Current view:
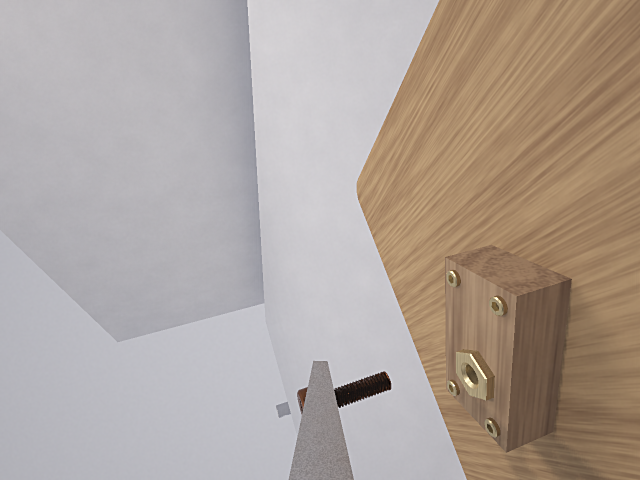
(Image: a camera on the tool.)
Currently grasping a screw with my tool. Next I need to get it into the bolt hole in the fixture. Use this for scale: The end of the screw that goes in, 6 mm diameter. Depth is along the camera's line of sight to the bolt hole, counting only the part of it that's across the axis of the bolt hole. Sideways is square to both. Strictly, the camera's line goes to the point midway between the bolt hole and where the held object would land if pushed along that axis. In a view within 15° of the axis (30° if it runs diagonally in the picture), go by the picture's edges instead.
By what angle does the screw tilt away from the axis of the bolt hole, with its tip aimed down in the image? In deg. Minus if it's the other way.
0

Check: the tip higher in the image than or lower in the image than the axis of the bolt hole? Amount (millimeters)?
6.8 mm higher

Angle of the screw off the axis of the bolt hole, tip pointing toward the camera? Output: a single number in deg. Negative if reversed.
0
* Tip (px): (387, 380)
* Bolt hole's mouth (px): (469, 375)
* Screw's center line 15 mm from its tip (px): (342, 396)
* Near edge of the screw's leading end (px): (390, 379)
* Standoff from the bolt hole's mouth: 27.4 mm
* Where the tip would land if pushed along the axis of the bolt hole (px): (461, 354)
